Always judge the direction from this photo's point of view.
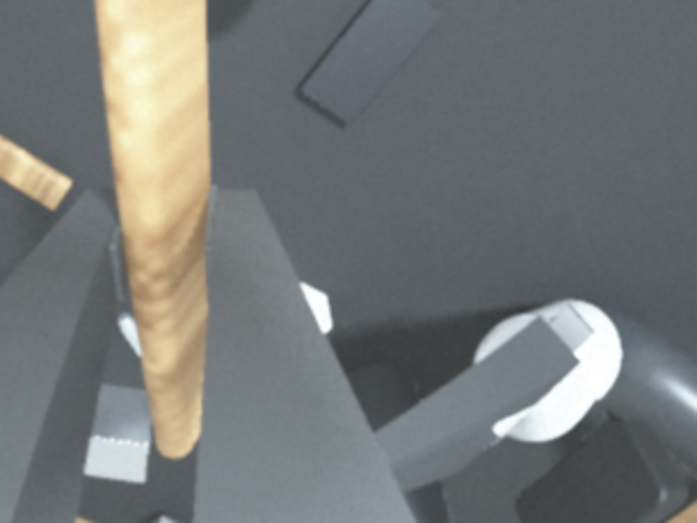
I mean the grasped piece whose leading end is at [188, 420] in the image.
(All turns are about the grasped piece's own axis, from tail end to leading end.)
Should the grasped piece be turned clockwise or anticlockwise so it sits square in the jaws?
Anticlockwise
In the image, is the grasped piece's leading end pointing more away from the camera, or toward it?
Away
